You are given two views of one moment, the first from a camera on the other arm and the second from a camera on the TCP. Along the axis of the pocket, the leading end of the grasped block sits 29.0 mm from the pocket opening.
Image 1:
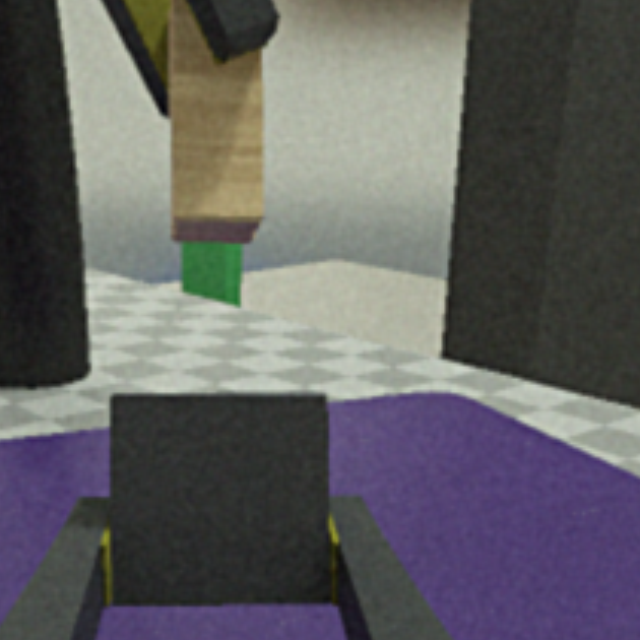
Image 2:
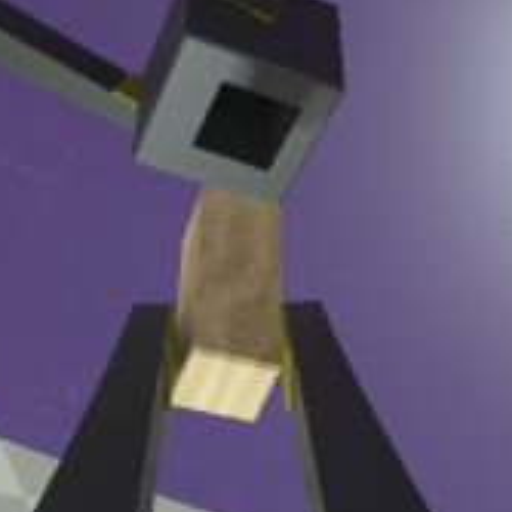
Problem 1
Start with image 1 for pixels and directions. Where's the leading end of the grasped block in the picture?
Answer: (215, 232)

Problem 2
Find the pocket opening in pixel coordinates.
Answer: (213, 406)

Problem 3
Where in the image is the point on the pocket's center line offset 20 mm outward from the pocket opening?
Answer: (212, 288)

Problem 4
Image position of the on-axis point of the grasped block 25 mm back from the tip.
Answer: (214, 85)

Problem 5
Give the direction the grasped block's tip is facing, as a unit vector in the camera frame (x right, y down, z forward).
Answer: [0.01, 1.00, -0.02]

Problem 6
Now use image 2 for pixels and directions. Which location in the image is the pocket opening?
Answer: (246, 127)

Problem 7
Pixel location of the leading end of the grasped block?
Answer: (230, 220)

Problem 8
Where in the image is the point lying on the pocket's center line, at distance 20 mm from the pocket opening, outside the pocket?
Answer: (244, 190)

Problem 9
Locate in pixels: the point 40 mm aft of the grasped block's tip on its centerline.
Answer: (225, 385)

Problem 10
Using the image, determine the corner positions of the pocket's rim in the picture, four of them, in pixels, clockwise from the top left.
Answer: (222, 80), (302, 108), (268, 172), (191, 146)

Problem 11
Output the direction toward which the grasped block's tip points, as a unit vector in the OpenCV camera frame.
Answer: [0.03, -0.73, 0.69]

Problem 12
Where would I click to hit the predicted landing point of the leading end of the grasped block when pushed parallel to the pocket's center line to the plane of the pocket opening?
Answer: (234, 126)

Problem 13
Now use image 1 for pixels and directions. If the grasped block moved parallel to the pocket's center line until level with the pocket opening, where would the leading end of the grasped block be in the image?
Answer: (216, 404)

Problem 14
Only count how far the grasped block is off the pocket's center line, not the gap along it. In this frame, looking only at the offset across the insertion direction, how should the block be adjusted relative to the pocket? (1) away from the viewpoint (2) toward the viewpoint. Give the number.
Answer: 1

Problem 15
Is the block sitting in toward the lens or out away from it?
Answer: in

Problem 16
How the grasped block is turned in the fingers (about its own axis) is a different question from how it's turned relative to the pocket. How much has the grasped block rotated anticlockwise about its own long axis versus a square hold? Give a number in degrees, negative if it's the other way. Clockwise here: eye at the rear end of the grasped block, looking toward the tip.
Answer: -17

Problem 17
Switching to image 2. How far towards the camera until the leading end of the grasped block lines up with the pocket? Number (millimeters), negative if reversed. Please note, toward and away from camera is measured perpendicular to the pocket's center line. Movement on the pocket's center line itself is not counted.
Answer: -0.2
